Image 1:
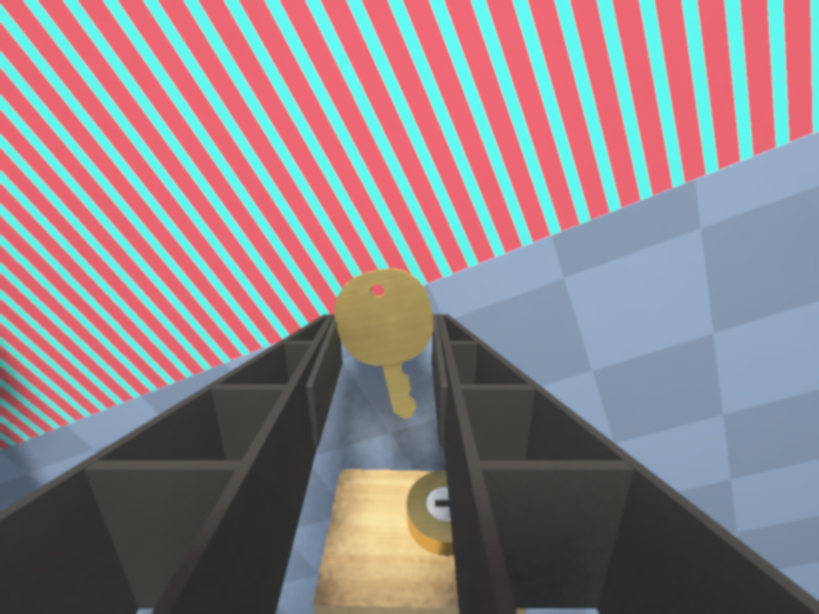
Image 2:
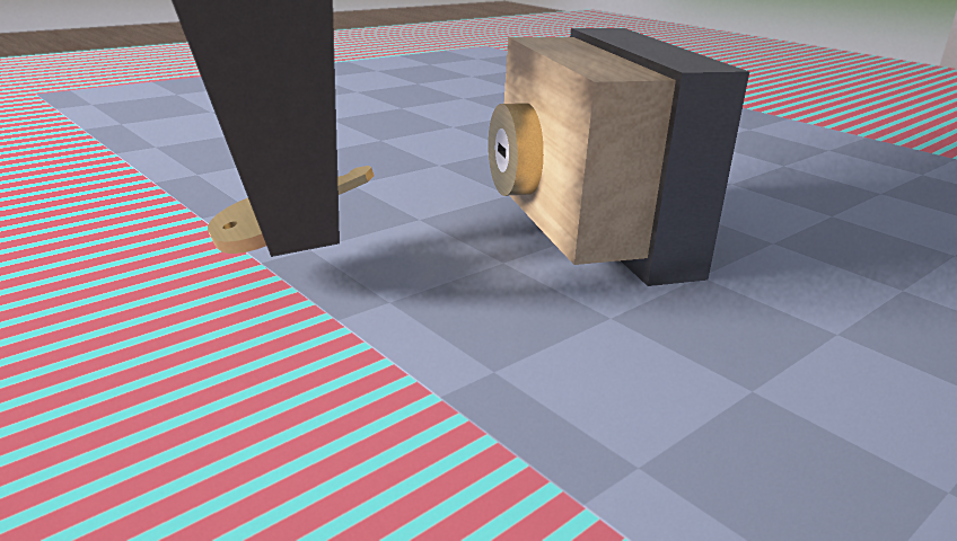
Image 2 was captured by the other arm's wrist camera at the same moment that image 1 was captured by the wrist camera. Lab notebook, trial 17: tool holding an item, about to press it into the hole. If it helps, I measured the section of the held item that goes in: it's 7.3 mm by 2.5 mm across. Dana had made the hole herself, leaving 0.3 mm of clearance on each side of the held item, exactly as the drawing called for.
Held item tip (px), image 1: (407, 416)
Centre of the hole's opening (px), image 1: (445, 503)
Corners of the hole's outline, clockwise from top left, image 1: (434, 499), (456, 499), (456, 507), (434, 507)
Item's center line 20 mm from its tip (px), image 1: (393, 355)
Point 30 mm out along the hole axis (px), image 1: (449, 444)
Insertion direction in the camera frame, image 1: [0.00, 0.87, 0.50]
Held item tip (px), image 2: (371, 170)
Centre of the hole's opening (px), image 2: (502, 150)
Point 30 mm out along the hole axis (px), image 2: (405, 154)
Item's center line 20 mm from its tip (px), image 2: (304, 199)
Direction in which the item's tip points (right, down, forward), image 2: [0.84, -0.43, 0.32]
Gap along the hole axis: 42.5 mm
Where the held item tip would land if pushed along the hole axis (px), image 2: (516, 163)
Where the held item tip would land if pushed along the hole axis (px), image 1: (408, 503)
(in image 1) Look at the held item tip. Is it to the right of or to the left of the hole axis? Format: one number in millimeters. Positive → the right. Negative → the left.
-13.3
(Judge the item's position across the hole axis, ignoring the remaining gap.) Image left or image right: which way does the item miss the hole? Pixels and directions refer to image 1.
Image left
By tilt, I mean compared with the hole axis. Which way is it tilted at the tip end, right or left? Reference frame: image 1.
right
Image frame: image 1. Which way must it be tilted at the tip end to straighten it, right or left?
left
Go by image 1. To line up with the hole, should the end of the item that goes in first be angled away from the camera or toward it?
away
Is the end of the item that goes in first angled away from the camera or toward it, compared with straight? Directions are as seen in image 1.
toward
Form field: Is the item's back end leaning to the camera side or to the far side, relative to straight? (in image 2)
The back end leans 7° to the camera side.
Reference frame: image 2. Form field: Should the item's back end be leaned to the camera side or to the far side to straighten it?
The back end should be leaned 7° to the far side.
